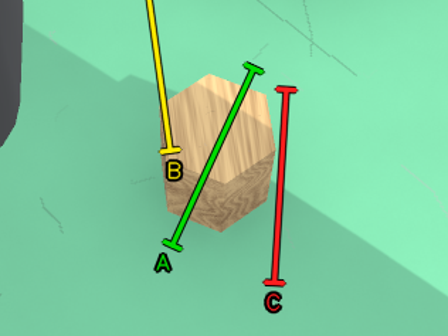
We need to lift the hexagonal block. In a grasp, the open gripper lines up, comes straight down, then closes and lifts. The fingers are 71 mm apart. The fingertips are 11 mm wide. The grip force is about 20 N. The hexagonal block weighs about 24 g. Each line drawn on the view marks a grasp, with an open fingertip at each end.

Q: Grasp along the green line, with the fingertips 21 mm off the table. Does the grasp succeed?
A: Yes.
